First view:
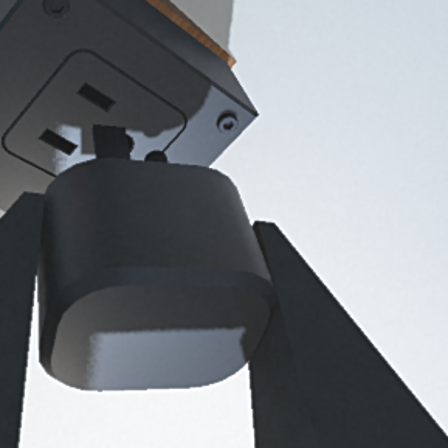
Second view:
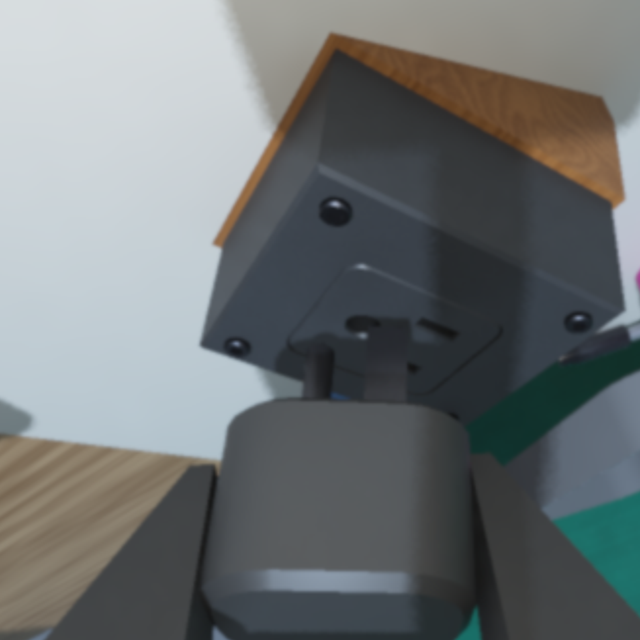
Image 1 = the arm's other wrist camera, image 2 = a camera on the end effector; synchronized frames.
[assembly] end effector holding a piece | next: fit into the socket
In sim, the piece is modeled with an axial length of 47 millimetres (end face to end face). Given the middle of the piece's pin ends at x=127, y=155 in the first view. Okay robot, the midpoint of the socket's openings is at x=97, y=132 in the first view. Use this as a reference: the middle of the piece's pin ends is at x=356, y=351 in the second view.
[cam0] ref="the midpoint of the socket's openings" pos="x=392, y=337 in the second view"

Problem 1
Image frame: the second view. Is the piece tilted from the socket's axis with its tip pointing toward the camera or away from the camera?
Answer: Away
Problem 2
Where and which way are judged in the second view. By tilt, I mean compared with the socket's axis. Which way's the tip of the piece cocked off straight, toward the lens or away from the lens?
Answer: Away
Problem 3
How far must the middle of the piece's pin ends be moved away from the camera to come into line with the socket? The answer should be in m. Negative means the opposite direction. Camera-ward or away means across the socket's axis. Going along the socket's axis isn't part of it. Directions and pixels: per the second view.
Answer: 0.0018
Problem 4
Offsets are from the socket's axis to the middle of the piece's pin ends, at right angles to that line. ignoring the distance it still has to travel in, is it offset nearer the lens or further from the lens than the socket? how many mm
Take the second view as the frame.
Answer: nearer the lens, 1.8 mm
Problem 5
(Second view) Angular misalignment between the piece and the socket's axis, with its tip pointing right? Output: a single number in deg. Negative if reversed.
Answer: -2
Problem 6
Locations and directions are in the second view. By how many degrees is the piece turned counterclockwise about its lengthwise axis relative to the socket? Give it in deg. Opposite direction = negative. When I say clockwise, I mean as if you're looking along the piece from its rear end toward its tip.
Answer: 28
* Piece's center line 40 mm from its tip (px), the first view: x=156, y=308
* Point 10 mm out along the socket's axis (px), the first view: x=104, y=159
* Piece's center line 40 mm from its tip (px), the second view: x=342, y=579
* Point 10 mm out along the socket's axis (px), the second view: x=389, y=386
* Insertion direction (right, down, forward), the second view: [0.03, -0.85, 0.53]
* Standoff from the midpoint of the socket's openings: 0.0048 m
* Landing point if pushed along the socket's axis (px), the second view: x=358, y=328
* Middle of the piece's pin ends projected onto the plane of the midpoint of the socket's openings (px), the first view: x=123, y=142
